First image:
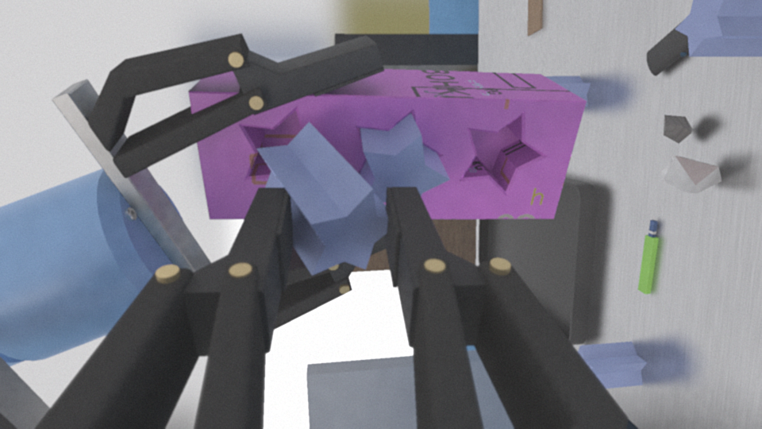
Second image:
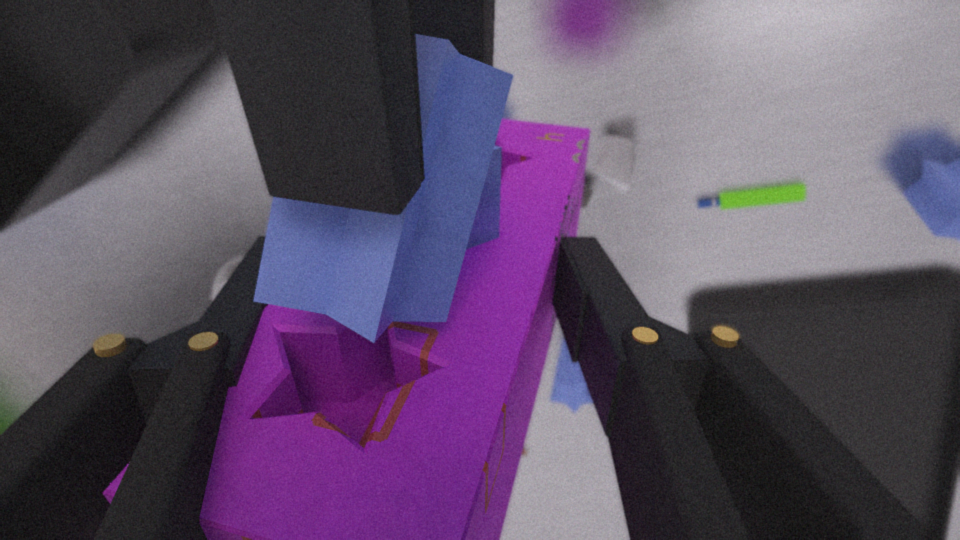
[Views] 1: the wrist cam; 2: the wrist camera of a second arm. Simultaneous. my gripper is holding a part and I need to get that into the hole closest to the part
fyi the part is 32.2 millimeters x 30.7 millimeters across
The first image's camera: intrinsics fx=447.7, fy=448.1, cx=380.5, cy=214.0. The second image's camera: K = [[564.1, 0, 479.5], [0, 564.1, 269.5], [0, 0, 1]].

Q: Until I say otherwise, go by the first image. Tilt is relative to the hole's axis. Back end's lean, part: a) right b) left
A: a

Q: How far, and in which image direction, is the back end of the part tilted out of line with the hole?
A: 28° to the right

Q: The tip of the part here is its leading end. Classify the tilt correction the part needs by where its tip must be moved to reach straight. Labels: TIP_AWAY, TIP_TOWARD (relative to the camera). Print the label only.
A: TIP_AWAY

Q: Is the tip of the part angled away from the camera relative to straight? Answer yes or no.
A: no

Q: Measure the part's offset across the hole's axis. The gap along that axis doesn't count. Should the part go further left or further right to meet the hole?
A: left

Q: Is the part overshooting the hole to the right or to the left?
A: right
